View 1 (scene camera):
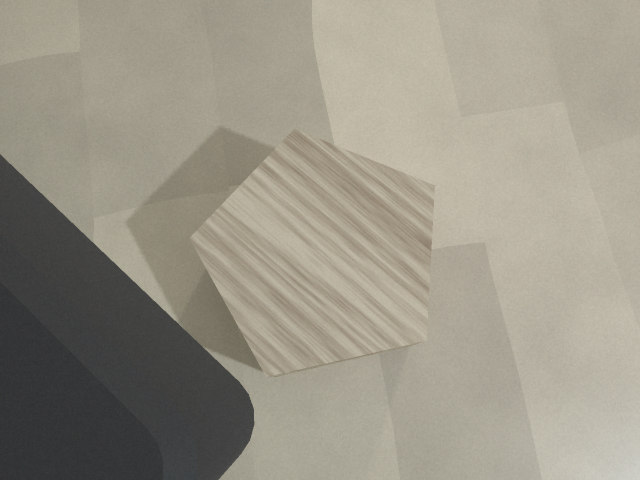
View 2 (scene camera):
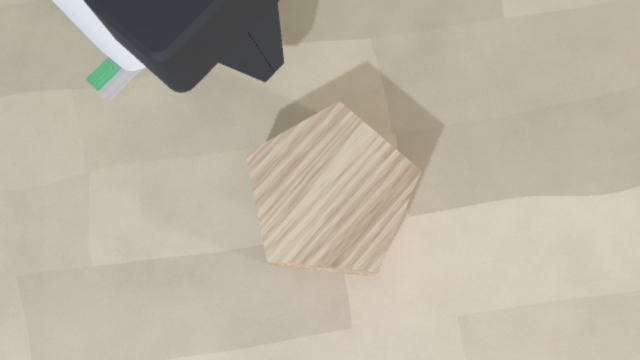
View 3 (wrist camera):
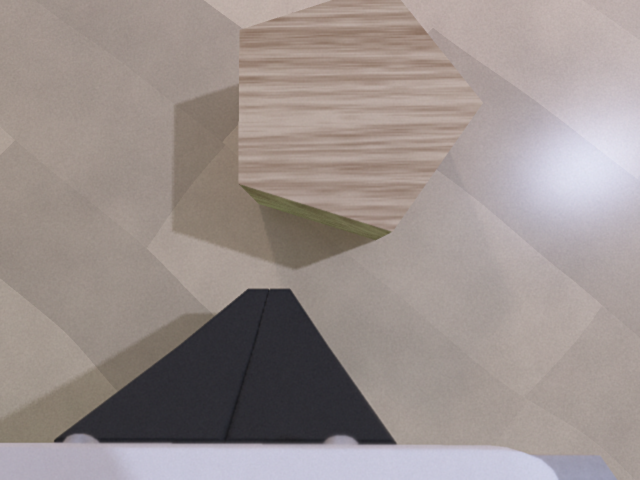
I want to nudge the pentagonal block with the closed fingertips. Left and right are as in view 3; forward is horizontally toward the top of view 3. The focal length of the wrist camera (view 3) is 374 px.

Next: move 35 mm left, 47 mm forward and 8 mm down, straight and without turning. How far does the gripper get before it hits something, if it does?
All the way

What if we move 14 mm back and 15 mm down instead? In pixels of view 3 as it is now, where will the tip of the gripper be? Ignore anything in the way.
(276, 338)
